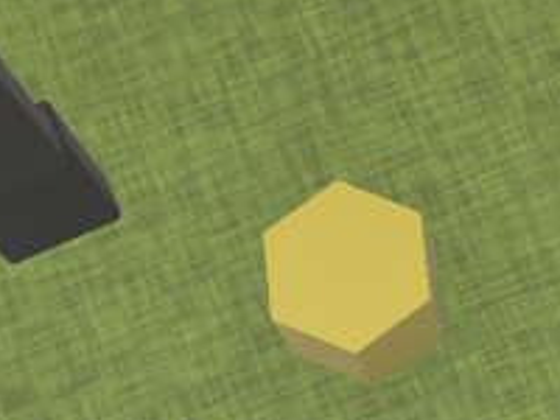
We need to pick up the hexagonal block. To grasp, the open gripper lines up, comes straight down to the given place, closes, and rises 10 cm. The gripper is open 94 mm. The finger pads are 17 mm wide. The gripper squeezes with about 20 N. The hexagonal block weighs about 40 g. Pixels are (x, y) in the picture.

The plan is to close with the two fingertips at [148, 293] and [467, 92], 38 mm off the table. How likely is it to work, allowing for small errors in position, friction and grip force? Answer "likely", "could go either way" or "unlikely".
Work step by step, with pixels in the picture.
Way in: clear.
Between the pads: nothing. They close 6 mm short of it.
Answer: unlikely
